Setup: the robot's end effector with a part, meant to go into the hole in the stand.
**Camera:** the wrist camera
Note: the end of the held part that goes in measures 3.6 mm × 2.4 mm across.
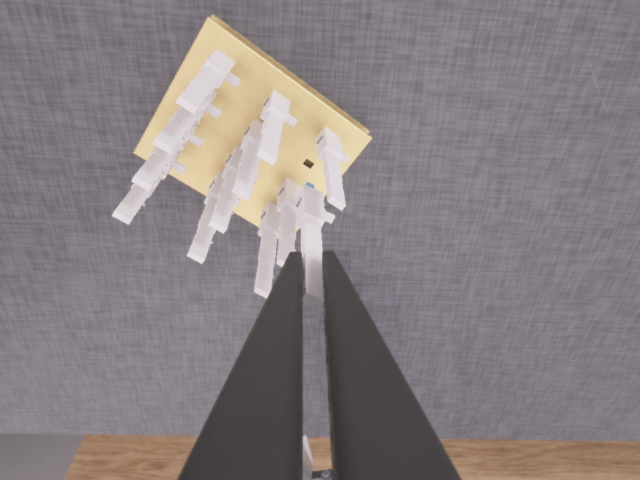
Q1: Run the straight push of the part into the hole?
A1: No. Roll the part 10.4 degrees clockwise, as seen from its back end. Then push it straight in.
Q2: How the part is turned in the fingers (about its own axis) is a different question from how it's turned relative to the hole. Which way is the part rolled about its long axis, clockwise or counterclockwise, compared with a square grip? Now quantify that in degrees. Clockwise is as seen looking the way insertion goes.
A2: Hard to tell from this view: somewhere between 35.0 degrees clockwise and 3.0 degrees clockwise. I'd look again from closer, or from another side.
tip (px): (309, 185)
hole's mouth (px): (308, 163)
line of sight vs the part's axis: 24.7 degrees
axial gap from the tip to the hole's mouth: 23.5 mm
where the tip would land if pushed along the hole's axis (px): (309, 164)
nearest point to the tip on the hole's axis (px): (308, 185)
